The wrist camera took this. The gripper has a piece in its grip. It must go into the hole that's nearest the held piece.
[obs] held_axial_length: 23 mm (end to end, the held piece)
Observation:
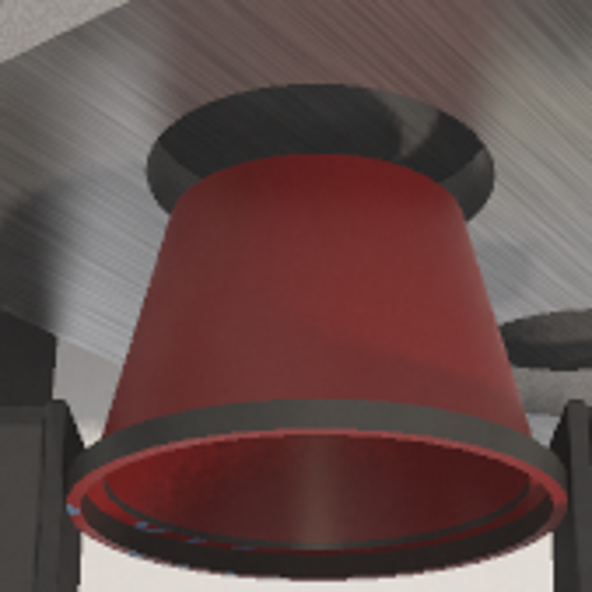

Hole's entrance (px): (320,182)
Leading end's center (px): (316,230)
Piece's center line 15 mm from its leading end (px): (316,409)
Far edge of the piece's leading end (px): (315,294)
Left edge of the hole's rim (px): (146,179)
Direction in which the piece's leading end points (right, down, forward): [0.00, -0.93, 0.35]
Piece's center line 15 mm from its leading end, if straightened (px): (313,409)
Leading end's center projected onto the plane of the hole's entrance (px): (316,212)

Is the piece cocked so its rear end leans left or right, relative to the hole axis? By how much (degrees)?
1 degree right

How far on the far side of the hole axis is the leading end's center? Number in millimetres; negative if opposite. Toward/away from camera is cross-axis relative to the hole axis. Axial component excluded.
4.6

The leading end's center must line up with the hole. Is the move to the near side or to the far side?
Near side
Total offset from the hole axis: 4.6 mm
